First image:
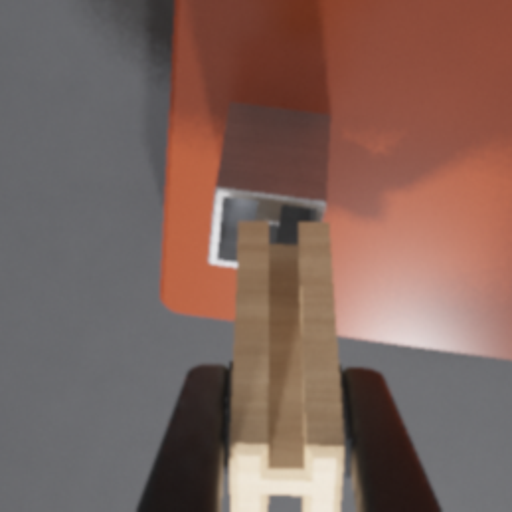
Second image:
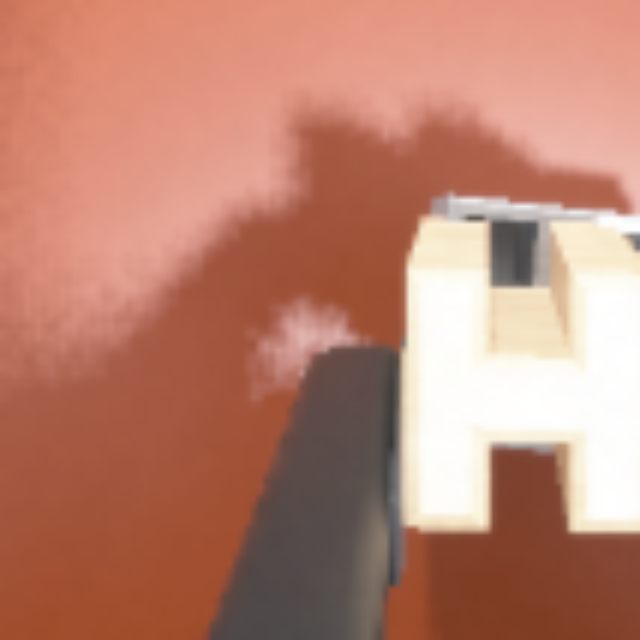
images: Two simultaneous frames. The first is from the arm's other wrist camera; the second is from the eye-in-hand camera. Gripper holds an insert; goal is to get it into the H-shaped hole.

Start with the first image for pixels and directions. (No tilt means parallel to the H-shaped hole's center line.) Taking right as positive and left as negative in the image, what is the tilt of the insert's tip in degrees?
-4°

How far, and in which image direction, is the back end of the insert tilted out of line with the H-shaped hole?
4° to the right

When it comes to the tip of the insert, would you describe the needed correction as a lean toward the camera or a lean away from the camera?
Toward

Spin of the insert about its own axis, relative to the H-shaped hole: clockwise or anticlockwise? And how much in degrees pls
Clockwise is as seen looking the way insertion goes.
anticlockwise, 5 degrees

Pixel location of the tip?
[283, 251]

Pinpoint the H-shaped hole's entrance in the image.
[265, 235]

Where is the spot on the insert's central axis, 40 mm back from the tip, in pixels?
[285, 466]

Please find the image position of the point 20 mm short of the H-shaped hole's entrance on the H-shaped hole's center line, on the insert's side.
[254, 334]

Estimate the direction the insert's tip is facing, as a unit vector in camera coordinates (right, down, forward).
[0.04, -0.54, 0.84]

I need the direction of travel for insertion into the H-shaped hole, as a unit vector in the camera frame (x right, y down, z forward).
[0.12, -0.59, 0.80]

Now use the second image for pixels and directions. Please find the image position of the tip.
[517, 318]

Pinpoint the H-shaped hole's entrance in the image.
[554, 328]

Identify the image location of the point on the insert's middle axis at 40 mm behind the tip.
[528, 394]

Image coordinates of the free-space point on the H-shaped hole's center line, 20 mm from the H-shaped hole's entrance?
[586, 341]

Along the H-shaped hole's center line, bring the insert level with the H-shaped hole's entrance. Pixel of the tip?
[514, 317]

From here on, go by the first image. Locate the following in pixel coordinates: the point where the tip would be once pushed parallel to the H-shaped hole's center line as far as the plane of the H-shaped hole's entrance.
[284, 239]

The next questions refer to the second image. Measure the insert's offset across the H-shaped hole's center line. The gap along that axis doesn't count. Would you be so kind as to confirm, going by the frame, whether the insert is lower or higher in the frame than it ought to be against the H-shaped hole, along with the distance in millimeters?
Higher, 1 mm

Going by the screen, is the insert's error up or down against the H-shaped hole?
The error is up on the screen.
